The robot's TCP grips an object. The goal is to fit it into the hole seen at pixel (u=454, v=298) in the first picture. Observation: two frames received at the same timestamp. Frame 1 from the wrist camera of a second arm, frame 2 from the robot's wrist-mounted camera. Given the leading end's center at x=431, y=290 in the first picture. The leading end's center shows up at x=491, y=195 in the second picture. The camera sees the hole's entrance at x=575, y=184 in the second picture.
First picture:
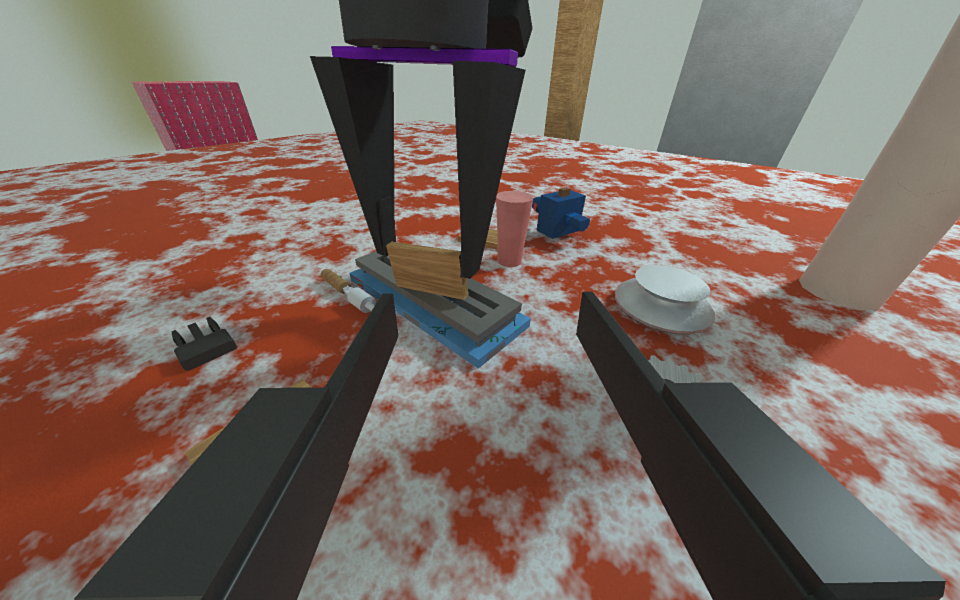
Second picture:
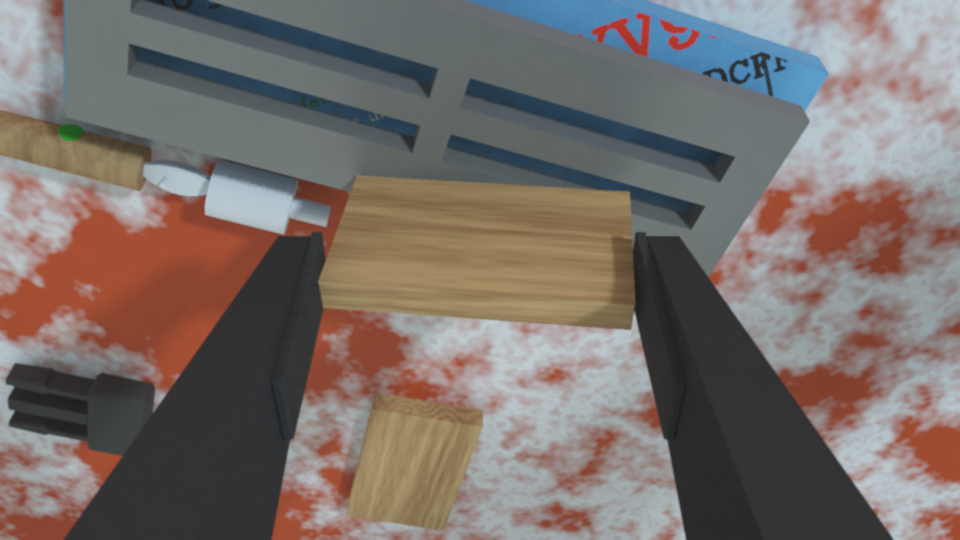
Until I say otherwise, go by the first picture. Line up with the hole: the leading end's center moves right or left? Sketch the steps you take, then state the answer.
Leading end at x=431, y=290, hole at x=454, y=298
Gap along the axis ≈ 2.8 mm
Pushed straight in, it lands at x=431, y=293
Its miss has a component of 22.1 px left
Scale that way ≈ 1.32 px/mm
Offset = 22.1 / 1.32 = 16.7 mm
So: Right
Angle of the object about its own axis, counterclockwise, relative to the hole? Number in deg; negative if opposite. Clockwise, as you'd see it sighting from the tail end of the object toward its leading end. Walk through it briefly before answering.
Across its leading end, its midline runs from x=399, y=284 to x=466, y=297
Matched to the hole, that would run from x=407, y=278 to x=459, y=304
So it's rolled about 18° counterclockwise
So: +18
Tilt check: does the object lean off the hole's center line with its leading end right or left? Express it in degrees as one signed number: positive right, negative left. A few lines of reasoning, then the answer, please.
Leading end at x=431, y=290
30 mm back along its center line: x=424, y=255
If it were straight, that would be at x=428, y=255
The difference has a component of 3.8 px left
At about 1.42 px/mm, that's 3.8 / 1.42 = 2.7 mm
Its tail end leans asin(2.7 / 30) = 5° that way, so its leading end points right
So: +5
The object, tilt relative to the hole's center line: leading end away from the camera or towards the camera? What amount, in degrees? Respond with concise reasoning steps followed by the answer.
If it were straight, the object would be seen about 56° from end-on
It's seen about 58° from end-on
Its tail end leans 58 - 56 = 2° away from the camera, so its leading end points towards the camera
So: Towards, 2°
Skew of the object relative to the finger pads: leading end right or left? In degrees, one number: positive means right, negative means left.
+6
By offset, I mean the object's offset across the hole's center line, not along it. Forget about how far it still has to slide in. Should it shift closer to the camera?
Yes
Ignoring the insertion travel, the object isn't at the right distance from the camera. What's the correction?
Bring it closer to the camera.
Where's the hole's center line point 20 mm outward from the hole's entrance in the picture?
x=453, y=276
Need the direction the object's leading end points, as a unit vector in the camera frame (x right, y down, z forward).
[0.08, 0.82, 0.57]
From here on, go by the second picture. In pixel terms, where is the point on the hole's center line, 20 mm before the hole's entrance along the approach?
x=582, y=239
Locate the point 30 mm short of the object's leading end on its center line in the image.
x=477, y=287
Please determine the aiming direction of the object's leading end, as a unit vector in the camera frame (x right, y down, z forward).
[0.10, -0.66, 0.74]
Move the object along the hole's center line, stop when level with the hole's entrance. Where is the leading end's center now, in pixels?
x=491, y=188
